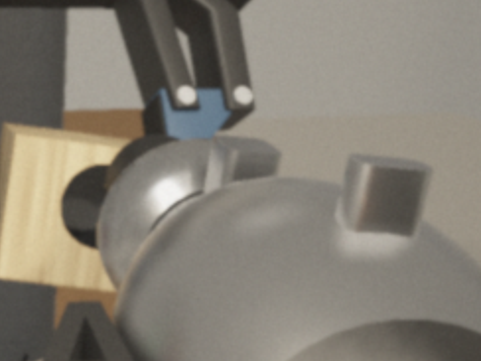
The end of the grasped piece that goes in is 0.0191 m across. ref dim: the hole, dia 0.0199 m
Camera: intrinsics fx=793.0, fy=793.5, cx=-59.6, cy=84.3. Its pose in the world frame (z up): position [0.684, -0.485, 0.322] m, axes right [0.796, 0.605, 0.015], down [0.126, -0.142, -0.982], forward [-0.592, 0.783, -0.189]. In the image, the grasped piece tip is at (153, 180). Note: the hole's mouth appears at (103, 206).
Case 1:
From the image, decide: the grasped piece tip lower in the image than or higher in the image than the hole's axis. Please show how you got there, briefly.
Tip at (153, 180), hole at (103, 206)
Gap along the axis ≈ 25.8 mm
Pushed straight in, it lands at (117, 159)
Its miss has a component of 47.3 px toward the top of the picture
Scale that way ≈ 4.41 px/mm
Offset = 47.3 / 4.41 = 10.7 mm
So: Higher
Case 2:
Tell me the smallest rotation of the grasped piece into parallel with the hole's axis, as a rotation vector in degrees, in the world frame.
[-7, -5, 3]
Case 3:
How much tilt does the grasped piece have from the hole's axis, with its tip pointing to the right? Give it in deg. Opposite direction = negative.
+3
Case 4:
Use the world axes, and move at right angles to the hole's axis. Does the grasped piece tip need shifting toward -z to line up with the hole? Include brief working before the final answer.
Move to the right ≈ -3.0 mm, along [0.76, 0.65, 0.01]
Move toward the bottom of the picture ≈ 10.7 mm, along [0.09, -0.09, -0.99]
z: -3.0 × 0.01 + 10.7 × -0.99 = -10.6 mm
So: Yes
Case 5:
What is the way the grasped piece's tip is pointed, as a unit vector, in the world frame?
[-0.61, 0.80, 0.02]
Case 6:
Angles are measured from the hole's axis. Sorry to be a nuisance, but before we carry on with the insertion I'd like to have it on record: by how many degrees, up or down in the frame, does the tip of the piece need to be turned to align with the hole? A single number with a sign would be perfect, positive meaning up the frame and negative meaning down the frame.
-9°
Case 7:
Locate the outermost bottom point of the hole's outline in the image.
(102, 250)
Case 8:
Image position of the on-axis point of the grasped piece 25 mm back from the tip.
(194, 231)
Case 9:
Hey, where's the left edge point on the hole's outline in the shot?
(59, 207)
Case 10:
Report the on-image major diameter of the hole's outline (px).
88 px
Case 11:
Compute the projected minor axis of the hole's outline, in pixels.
85 px
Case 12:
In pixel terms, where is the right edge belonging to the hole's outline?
(146, 206)
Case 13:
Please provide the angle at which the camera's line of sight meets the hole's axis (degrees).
19 degrees
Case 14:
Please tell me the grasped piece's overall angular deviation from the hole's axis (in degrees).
9 degrees
